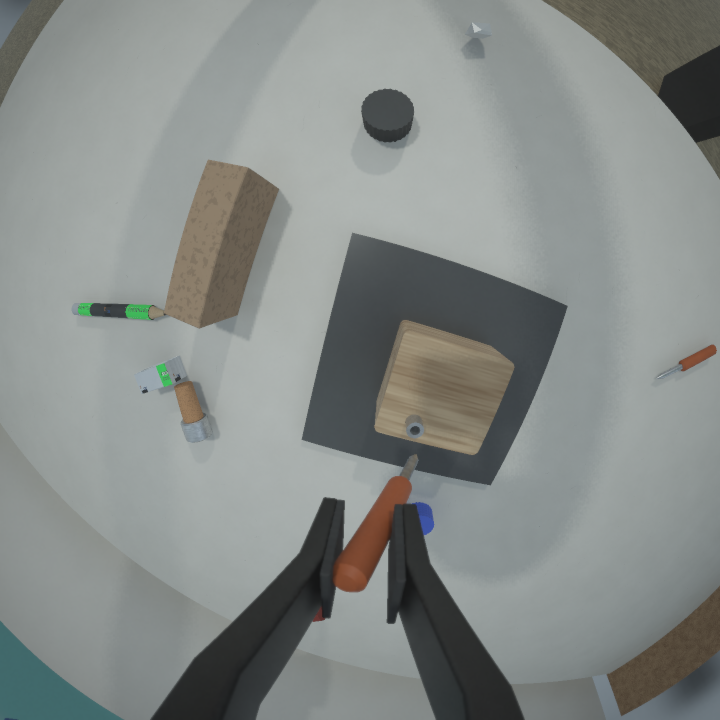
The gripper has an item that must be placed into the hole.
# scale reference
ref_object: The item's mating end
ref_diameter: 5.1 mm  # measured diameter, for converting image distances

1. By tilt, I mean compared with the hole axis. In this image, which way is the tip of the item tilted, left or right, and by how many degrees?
Right, 12.5 degrees

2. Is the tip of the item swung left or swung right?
It's swung right.

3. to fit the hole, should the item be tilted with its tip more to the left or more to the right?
left

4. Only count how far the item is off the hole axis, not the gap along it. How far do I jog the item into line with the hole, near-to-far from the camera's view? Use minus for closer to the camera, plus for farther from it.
-10.6 mm

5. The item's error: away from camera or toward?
Away from the camera.

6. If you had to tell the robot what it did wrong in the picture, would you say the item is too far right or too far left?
I'd say it's too far left.

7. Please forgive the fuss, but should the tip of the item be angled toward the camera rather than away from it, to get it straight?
Yes

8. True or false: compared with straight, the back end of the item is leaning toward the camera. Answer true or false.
true

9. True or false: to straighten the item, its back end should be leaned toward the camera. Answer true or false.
false
